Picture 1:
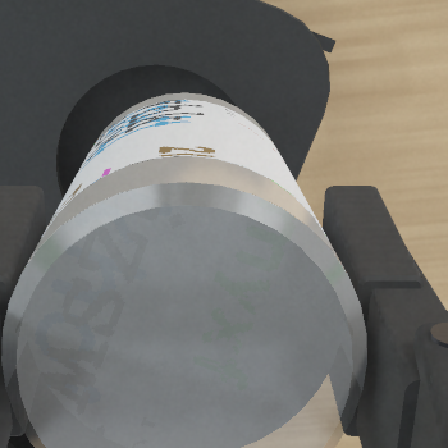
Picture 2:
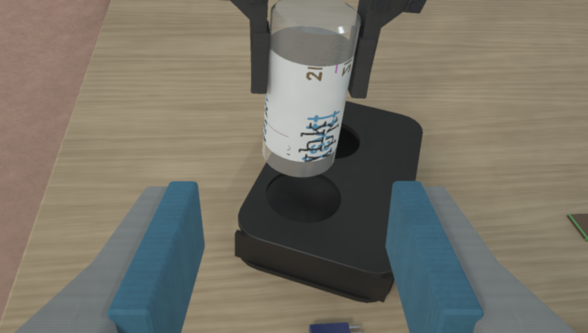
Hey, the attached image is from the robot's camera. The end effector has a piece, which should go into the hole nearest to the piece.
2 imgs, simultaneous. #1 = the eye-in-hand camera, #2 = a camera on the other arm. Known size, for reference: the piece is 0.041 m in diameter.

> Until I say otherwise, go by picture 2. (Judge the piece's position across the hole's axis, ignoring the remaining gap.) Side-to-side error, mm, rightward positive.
-6.4 mm
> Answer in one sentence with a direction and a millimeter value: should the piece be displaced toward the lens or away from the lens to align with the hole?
It should be displaced 1.6 mm away from the lens.
